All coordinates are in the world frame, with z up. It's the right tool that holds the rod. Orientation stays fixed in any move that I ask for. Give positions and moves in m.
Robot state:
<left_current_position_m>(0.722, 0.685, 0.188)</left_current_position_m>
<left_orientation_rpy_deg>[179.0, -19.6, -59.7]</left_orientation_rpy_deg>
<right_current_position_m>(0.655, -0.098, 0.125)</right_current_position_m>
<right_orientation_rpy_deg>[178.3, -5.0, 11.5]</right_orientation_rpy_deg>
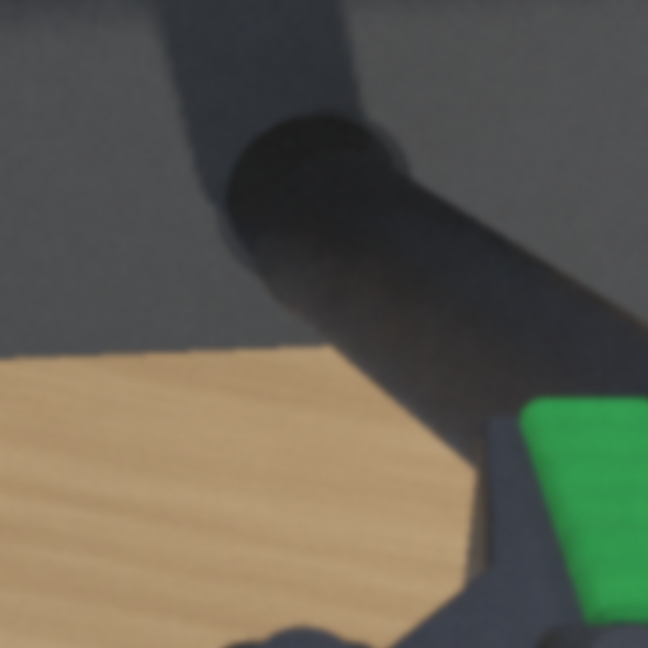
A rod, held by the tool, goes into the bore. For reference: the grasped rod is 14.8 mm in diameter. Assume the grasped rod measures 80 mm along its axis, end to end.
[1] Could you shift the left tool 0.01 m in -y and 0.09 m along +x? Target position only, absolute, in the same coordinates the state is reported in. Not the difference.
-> (0.812, 0.675, 0.188)

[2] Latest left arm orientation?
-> [179.0, -19.6, -59.7]
